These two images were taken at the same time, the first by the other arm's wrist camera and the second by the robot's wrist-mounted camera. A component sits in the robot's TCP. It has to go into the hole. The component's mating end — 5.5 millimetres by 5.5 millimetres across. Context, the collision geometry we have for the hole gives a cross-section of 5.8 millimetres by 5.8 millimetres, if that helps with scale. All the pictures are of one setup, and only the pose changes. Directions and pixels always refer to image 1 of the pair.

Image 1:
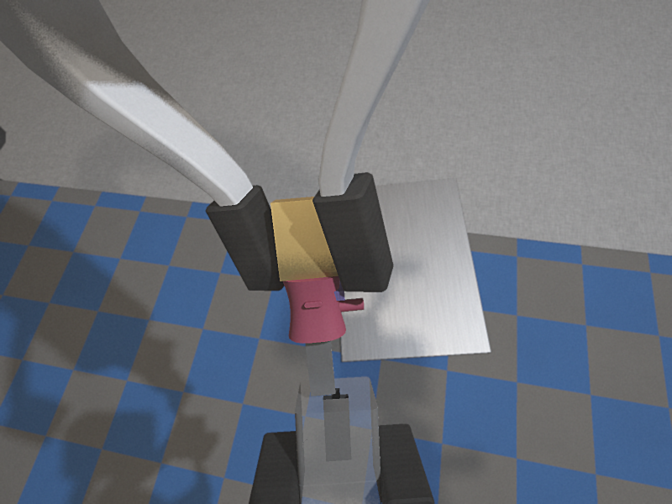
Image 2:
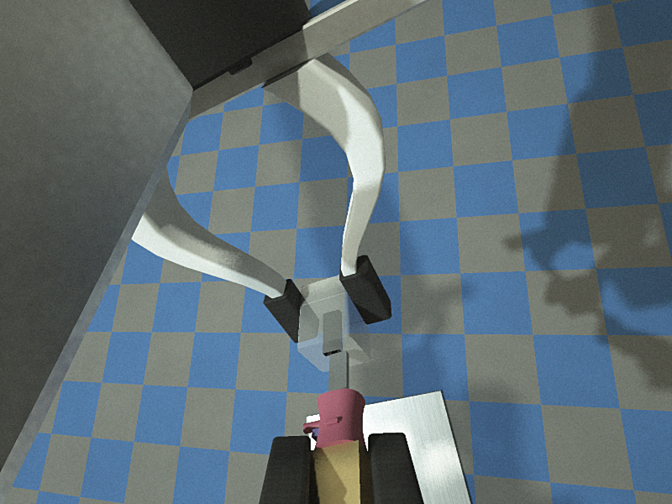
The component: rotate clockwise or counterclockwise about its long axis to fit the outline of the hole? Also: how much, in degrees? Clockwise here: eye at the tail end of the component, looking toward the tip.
clockwise, 0.1°

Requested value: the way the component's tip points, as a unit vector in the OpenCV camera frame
[0.08, 0.97, 0.22]

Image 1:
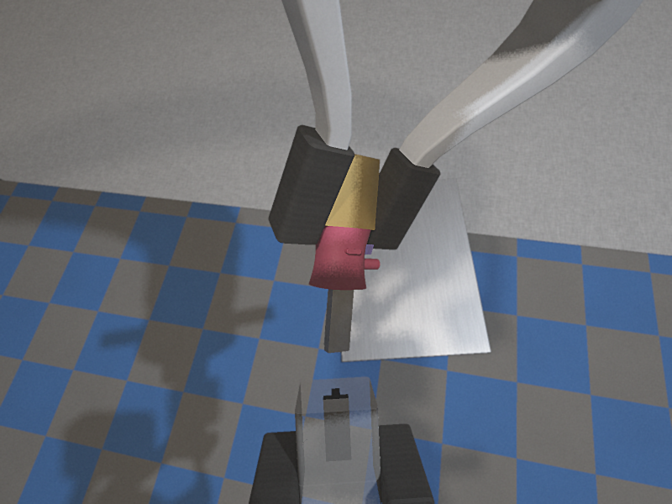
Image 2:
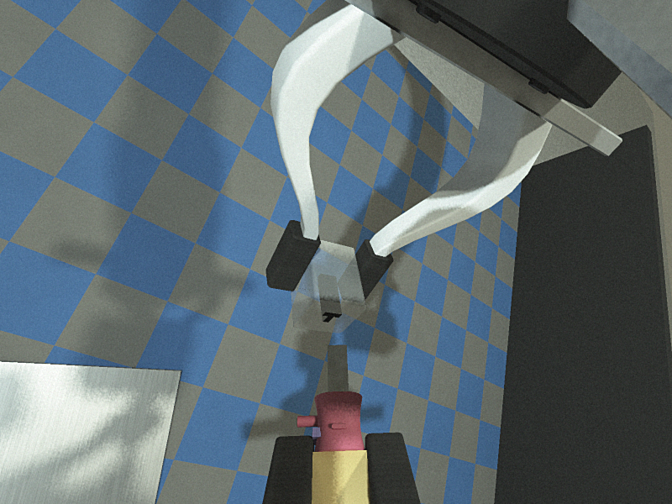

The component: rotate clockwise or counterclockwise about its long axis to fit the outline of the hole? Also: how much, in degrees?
clockwise, 28.9°

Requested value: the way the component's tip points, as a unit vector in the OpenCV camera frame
[-0.07, 1.00, 0.03]

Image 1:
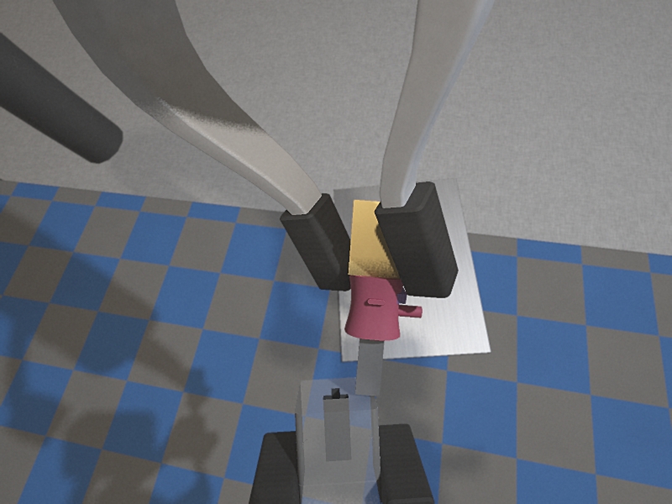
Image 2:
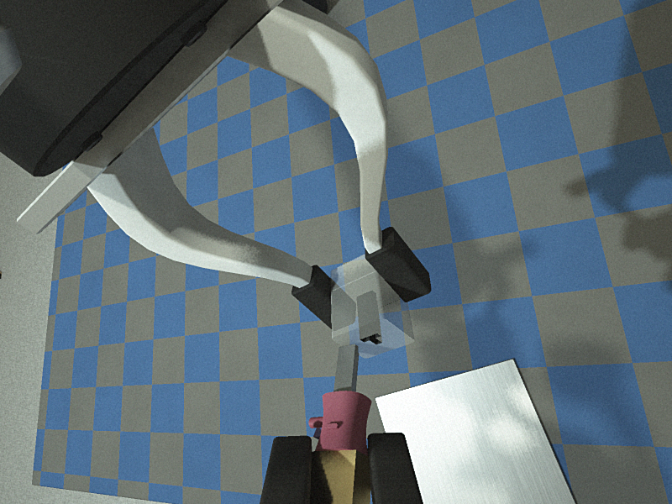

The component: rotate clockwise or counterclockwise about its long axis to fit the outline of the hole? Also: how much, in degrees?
counterclockwise, 4.9°

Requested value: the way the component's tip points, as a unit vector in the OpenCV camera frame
[-0.07, 0.99, 0.13]

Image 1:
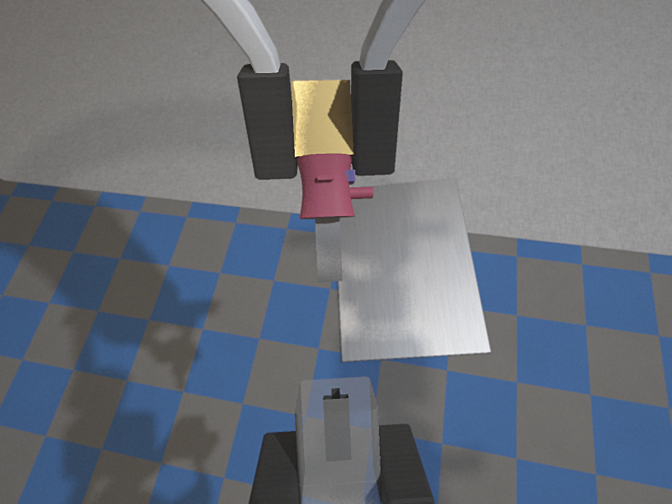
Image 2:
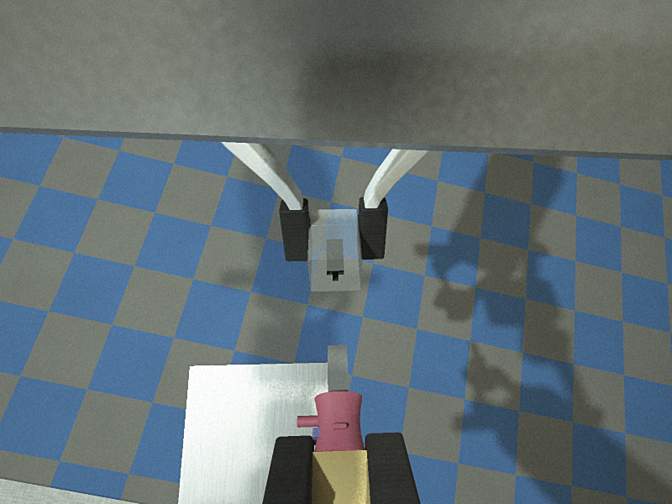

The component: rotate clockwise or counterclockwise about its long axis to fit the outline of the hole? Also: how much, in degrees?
0.0°

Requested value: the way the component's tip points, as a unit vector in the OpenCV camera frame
[0.05, 1.00, 0.05]
